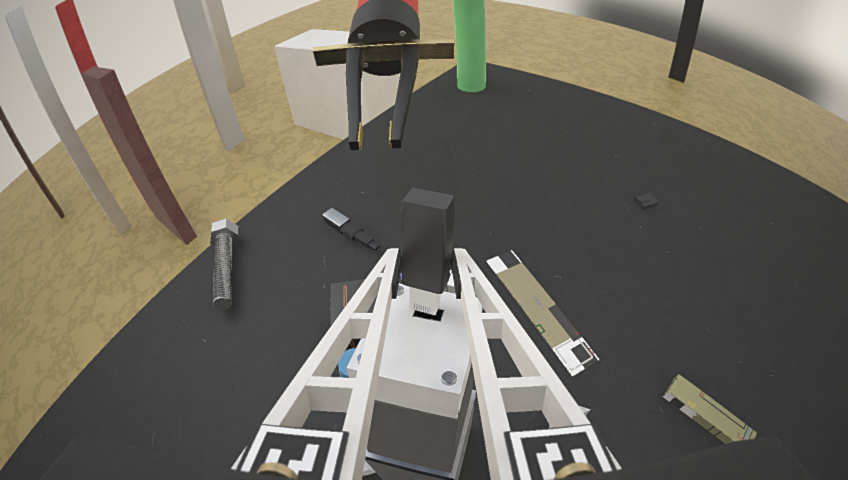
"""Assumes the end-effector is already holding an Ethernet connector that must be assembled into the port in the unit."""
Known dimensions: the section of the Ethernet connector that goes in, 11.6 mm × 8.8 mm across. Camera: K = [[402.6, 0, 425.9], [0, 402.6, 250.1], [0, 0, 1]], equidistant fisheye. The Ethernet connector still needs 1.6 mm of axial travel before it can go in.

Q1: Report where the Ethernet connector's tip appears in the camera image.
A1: (424,307)
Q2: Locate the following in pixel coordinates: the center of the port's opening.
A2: (428,313)
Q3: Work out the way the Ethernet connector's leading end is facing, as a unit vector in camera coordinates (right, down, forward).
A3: [-0.03, 0.79, 0.61]
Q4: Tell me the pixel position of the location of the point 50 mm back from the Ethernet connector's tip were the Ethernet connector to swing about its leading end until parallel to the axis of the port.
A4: (423,207)
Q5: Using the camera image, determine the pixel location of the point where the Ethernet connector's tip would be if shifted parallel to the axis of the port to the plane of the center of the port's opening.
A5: (424,309)
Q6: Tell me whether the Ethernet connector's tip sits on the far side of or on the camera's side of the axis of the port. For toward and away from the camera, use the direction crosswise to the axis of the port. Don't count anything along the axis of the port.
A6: far side
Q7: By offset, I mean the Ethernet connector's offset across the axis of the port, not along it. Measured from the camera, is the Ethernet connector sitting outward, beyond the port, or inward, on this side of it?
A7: Outward
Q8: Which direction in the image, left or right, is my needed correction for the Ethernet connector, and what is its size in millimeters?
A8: Right, 1.7 mm
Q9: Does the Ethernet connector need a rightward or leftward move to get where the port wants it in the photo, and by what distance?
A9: Rightward, 1.7 mm
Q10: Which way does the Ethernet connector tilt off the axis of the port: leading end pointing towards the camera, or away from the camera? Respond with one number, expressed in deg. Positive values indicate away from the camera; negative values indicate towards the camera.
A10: 1
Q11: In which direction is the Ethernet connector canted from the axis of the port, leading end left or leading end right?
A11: left
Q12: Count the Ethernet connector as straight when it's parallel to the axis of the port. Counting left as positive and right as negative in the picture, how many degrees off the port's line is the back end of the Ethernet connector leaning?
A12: -2°
